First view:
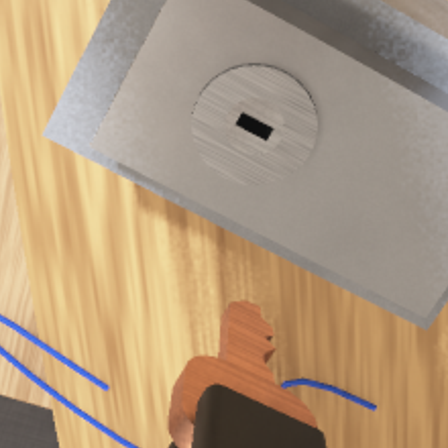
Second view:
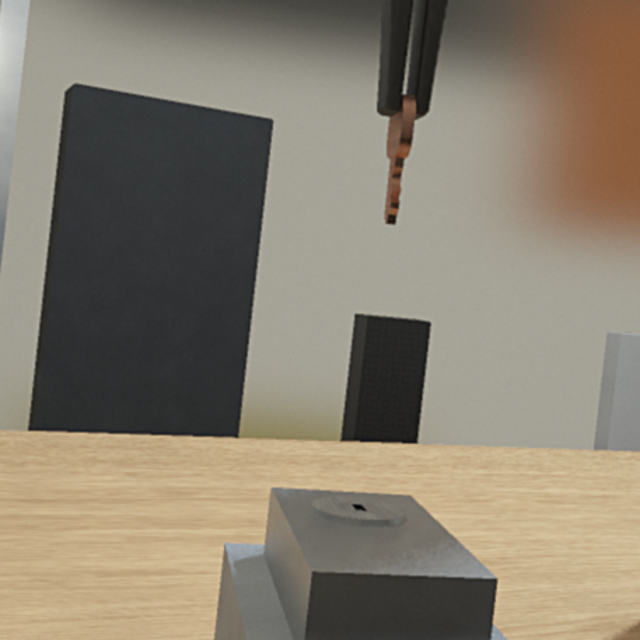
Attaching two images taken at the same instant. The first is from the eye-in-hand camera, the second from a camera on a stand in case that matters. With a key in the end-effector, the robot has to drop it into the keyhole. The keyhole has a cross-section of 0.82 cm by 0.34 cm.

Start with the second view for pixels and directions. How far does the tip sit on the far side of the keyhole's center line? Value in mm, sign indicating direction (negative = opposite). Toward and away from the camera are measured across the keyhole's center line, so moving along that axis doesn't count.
0
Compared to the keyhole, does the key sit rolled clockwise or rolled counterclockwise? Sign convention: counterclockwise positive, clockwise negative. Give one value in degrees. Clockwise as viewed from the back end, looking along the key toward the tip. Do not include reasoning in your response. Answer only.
0.0
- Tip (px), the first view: [248, 310]
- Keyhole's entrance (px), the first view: [254, 126]
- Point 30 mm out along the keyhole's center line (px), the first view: [253, 173]
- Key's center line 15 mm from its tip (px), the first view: [247, 364]
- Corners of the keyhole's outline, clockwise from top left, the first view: [242, 111], [274, 128], [266, 141], [234, 124]
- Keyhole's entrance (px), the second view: [359, 507]
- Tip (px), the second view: [390, 224]
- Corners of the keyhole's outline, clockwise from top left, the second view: [351, 504], [362, 504], [367, 511], [356, 510]
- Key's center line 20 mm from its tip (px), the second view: [397, 158]
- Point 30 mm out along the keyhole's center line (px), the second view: [370, 409]
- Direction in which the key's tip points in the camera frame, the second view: [-0.11, 0.99, 0.02]
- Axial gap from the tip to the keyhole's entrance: 86 mm
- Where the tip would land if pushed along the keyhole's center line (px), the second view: [358, 507]
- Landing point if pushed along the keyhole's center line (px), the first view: [254, 127]
